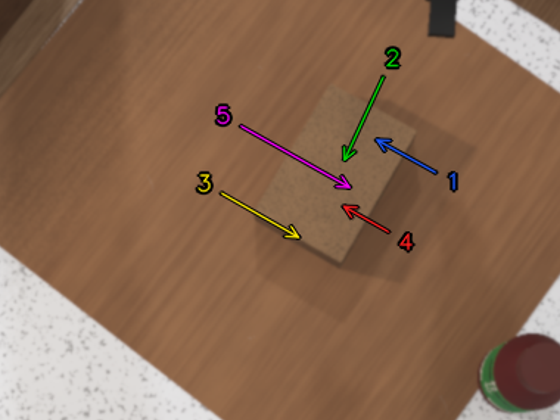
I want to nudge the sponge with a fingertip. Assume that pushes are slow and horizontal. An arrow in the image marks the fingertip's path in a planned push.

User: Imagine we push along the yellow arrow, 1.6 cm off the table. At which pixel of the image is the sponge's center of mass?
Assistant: (335, 176)

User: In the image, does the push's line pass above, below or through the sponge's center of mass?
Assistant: Below it

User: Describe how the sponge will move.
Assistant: It slides, and turns counterclockwise by about 25° (seen from above).
